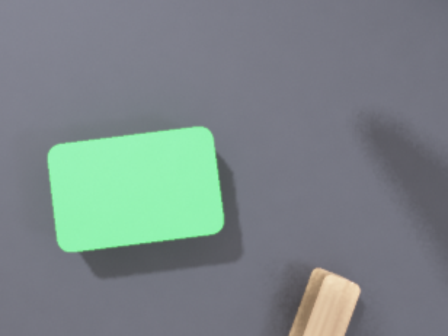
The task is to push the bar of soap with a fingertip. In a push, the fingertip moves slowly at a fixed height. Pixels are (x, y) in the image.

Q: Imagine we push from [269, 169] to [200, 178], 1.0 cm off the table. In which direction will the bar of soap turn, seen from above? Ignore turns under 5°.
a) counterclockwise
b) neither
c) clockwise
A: b
